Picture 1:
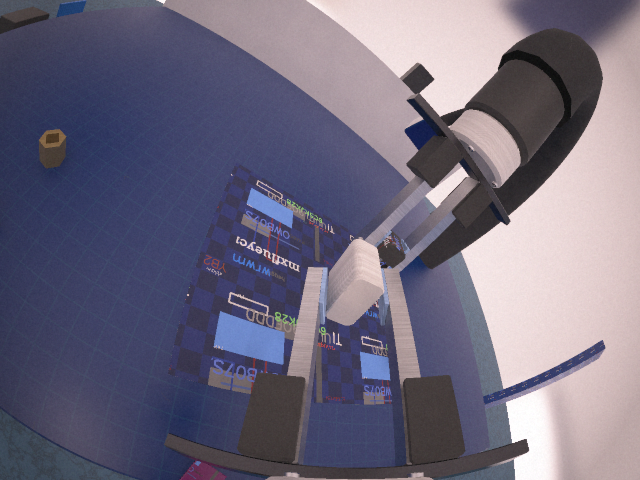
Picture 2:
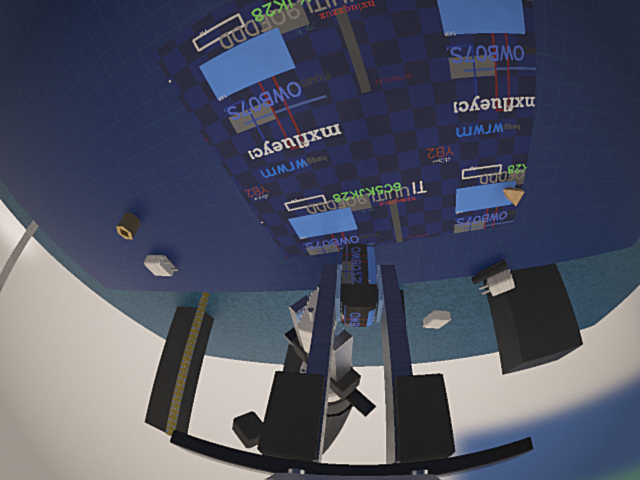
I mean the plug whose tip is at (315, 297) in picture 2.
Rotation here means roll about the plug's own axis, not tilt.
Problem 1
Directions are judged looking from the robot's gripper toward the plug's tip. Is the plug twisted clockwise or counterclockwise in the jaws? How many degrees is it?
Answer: 30° clockwise

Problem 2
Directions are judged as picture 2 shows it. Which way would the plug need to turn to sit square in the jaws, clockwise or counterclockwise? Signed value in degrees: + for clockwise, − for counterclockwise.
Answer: 30

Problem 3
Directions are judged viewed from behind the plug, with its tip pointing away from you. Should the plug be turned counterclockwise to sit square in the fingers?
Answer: yes

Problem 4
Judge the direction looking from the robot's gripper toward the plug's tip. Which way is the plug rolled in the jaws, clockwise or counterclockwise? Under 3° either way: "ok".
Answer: clockwise
